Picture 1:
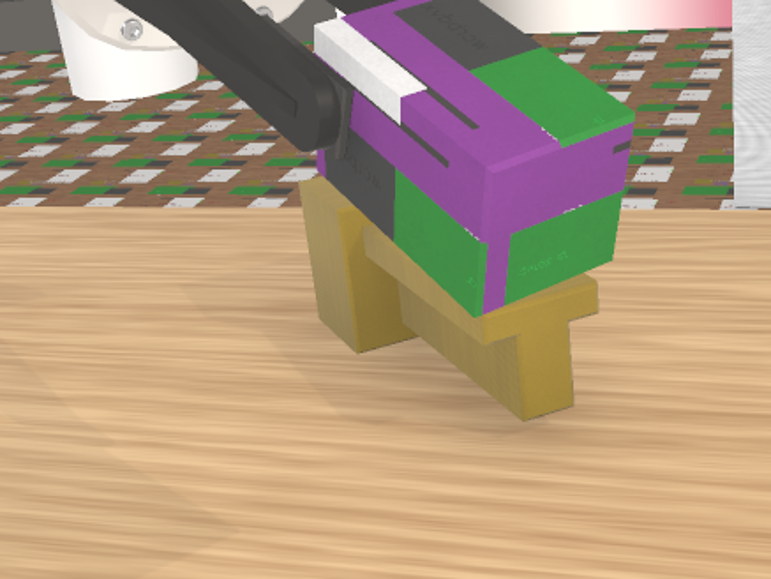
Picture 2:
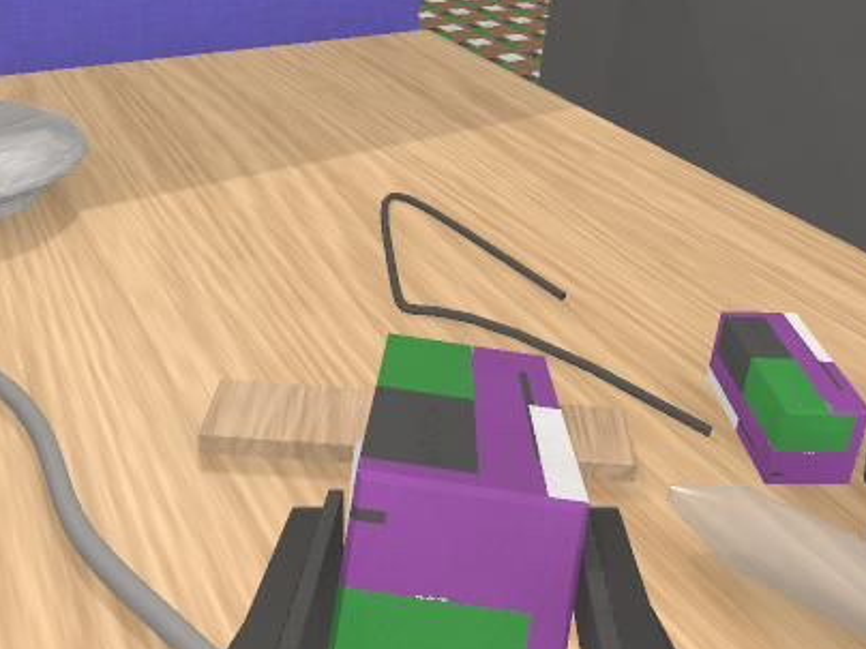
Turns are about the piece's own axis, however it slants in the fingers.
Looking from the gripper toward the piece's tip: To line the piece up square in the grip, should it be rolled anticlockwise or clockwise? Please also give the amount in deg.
9.0° anticlockwise
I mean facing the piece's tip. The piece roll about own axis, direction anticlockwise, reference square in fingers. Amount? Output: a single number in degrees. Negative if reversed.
9.0
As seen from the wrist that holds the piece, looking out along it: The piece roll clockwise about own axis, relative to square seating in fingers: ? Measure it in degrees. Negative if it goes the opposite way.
9.0
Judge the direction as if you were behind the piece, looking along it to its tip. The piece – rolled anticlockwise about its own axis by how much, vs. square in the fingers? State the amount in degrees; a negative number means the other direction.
-9.0
